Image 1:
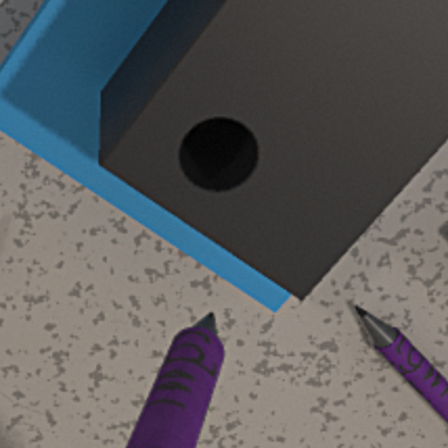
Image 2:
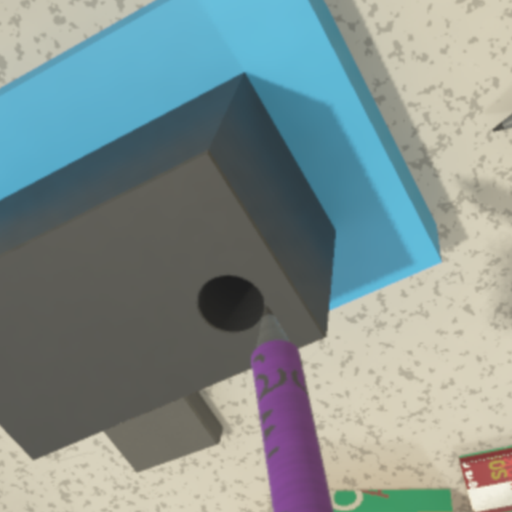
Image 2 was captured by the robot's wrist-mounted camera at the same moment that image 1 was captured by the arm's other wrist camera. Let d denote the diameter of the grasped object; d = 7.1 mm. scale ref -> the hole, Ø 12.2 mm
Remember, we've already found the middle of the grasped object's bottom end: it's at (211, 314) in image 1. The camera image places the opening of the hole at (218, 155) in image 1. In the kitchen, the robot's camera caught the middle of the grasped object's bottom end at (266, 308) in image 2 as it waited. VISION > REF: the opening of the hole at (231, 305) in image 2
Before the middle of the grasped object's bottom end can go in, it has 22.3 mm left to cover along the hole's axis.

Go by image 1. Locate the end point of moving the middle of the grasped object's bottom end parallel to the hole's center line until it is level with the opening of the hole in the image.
(198, 249)

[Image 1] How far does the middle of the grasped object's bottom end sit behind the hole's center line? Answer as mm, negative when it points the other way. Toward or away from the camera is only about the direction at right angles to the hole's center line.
14.8

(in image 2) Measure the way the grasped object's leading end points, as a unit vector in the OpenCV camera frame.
[-0.21, -0.65, 0.73]

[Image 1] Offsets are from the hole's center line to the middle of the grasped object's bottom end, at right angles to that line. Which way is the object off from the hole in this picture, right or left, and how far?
Left, 6.8 mm

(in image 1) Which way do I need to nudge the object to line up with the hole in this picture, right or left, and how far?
Right, 6.8 mm

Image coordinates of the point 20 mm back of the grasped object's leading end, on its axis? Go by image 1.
(185, 383)

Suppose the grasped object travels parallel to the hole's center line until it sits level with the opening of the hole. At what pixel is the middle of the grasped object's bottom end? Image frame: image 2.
(280, 241)

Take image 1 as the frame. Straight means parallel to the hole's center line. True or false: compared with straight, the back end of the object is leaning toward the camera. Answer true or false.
true

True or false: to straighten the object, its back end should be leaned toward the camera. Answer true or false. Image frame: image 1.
false

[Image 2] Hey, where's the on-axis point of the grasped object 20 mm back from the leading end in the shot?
(283, 401)

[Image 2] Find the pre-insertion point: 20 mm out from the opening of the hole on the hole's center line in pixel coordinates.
(213, 368)

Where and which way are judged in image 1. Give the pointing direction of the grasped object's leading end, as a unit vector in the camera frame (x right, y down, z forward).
[0.31, -0.31, 0.90]

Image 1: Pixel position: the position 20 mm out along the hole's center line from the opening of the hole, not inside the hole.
(233, 202)

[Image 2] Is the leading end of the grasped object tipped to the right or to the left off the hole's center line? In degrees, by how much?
14.0 degrees left

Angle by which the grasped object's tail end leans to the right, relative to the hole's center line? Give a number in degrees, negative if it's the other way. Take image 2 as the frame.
14.0

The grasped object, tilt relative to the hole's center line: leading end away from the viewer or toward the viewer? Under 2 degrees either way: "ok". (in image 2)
toward
